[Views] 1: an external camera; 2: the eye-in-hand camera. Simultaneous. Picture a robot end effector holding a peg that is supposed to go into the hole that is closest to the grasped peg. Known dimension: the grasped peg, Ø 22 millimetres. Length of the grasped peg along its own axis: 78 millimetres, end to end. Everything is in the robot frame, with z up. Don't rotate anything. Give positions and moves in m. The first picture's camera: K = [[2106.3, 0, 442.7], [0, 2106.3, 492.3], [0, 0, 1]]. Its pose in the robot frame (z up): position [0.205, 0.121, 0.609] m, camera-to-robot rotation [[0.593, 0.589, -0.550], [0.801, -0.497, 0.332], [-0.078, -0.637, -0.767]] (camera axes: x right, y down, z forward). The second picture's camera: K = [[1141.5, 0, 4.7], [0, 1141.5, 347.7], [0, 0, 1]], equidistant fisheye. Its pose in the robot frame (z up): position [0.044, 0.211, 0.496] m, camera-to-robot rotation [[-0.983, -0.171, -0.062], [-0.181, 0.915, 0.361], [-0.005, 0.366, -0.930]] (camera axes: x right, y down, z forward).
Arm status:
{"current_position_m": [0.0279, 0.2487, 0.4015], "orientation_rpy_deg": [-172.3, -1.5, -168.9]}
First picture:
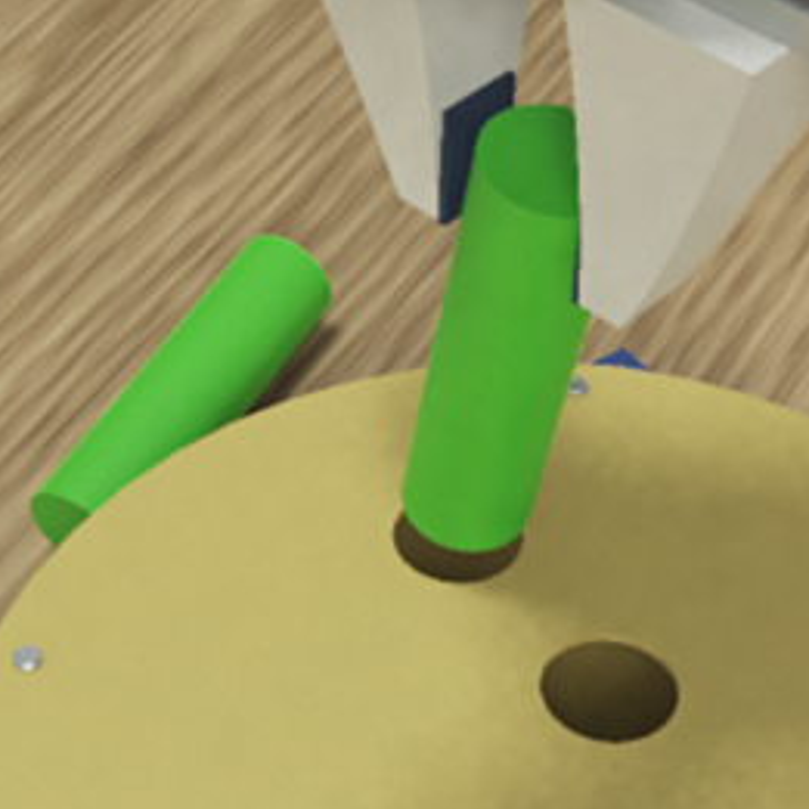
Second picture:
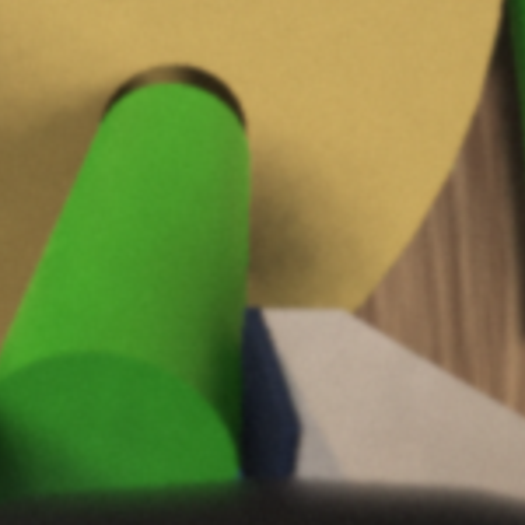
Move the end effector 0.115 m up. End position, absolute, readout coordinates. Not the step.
[0.0279, 0.2487, 0.5165]
